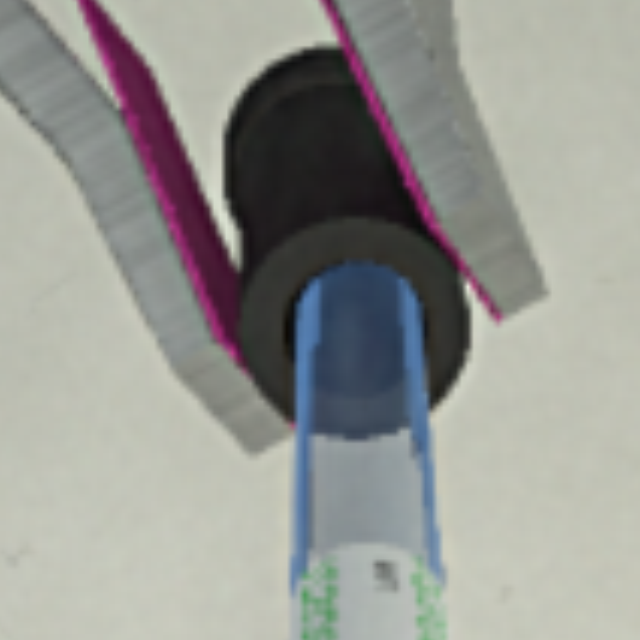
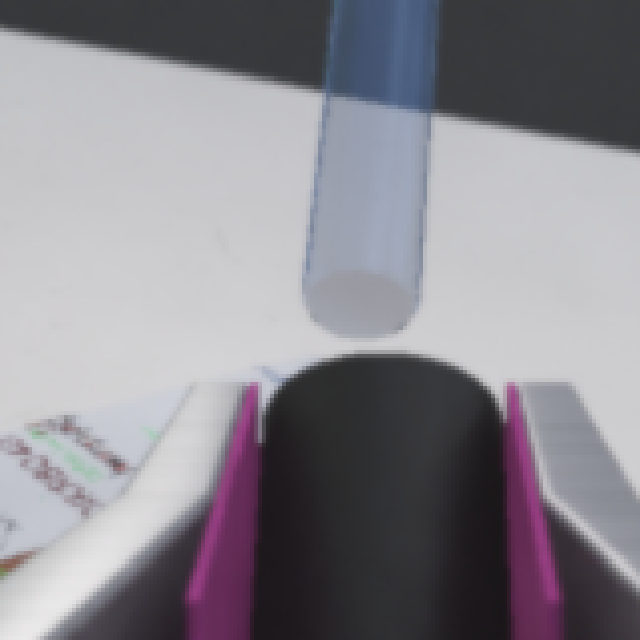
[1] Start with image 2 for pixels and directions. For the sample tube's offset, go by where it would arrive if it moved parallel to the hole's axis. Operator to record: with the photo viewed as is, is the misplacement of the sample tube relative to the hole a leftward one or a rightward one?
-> Leftward

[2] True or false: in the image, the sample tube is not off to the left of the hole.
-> False

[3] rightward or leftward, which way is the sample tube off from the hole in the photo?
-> leftward

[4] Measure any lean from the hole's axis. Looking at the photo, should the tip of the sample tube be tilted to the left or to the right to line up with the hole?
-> To the right.

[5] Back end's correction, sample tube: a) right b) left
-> b

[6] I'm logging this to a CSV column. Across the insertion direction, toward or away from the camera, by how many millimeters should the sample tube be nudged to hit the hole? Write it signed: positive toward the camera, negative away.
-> -3

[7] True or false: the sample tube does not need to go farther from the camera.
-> False

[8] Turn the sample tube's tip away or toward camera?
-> away

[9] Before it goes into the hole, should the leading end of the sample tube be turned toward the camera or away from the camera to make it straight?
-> away
